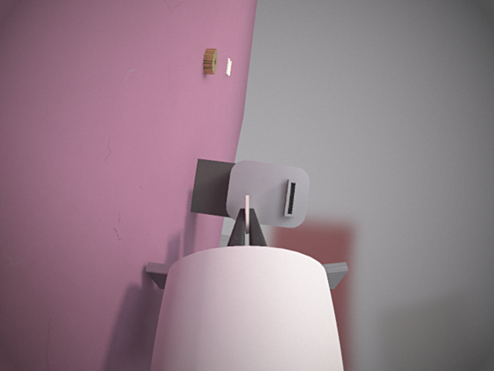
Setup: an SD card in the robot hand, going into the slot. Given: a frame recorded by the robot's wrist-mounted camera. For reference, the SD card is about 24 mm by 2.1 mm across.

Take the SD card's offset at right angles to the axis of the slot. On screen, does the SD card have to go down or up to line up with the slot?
Up

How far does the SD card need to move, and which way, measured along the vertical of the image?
9.7 mm toward the top

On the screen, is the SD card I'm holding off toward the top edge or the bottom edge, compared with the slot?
bottom

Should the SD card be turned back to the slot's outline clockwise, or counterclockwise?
clockwise

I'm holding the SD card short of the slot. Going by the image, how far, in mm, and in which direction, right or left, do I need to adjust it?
37.3 mm, right

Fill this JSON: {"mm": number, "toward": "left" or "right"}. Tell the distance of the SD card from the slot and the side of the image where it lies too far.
{"mm": 37.3, "toward": "left"}
